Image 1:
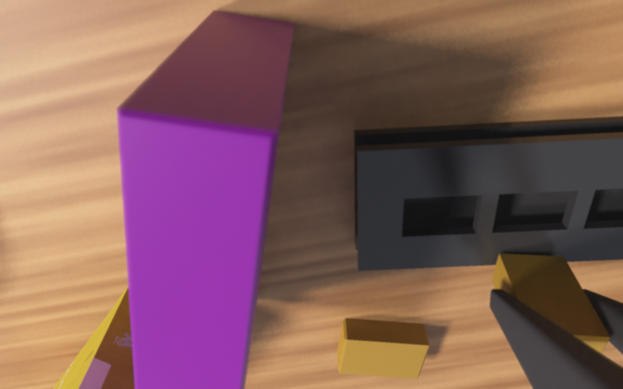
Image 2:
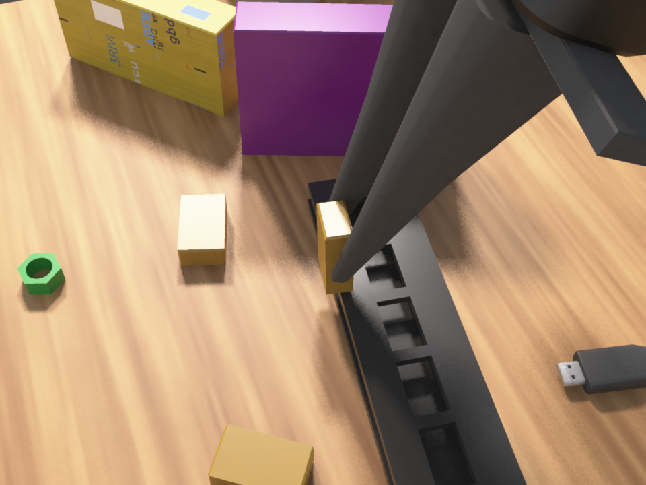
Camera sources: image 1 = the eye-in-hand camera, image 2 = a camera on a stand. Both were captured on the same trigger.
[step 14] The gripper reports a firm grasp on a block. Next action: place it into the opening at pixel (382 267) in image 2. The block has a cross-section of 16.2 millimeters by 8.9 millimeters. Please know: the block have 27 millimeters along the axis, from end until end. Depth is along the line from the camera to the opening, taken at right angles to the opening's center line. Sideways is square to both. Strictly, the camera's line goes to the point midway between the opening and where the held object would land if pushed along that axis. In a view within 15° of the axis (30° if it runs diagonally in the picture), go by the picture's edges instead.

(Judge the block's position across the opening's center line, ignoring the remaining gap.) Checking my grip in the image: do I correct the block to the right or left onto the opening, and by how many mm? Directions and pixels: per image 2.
Right, 15 mm

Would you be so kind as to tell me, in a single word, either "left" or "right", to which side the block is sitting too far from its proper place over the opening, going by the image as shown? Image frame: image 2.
left

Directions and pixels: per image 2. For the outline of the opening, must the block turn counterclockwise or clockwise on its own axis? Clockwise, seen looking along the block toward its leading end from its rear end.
Counterclockwise

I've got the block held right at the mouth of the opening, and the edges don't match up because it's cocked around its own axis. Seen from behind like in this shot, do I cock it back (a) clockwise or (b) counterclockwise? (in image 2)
b

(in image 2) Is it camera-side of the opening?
Yes.

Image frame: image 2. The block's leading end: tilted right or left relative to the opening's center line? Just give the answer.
Right

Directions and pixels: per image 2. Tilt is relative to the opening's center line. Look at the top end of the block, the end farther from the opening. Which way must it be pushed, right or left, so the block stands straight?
Right

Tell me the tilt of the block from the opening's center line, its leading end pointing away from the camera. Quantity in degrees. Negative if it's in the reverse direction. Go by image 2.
-4

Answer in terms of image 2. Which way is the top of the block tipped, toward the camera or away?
away

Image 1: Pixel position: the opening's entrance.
(534, 212)

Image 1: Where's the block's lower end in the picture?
(526, 266)

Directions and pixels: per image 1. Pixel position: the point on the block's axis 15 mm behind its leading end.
(545, 309)

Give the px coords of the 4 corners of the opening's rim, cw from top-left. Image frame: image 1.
(499, 194), (578, 190), (567, 229), (492, 233)

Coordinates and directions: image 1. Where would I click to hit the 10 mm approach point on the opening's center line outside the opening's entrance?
(552, 236)

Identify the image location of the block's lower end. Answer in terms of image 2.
(335, 275)

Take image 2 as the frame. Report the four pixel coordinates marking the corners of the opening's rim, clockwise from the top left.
(358, 248), (391, 243), (406, 286), (373, 292)

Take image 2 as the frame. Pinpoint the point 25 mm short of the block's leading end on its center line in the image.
(335, 222)

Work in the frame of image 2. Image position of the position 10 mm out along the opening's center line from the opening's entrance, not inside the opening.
(385, 248)

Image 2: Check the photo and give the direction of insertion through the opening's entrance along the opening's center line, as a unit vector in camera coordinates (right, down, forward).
[-0.03, 0.63, 0.78]

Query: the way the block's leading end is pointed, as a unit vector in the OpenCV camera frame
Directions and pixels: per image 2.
[0.01, 0.68, 0.73]

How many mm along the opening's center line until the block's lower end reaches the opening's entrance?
1 mm

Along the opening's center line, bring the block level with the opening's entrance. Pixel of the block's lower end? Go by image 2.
(335, 277)

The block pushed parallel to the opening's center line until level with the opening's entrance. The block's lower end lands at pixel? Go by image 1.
(524, 264)
